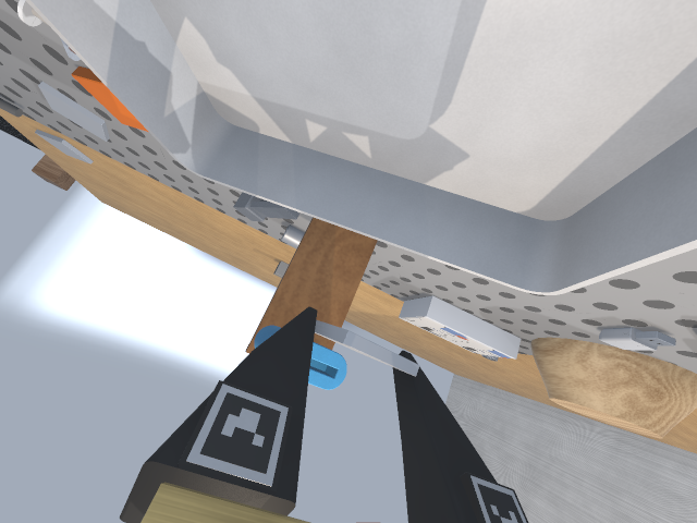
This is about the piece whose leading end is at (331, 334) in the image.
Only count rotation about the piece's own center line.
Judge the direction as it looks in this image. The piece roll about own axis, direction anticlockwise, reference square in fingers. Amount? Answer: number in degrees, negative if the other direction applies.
-0.1
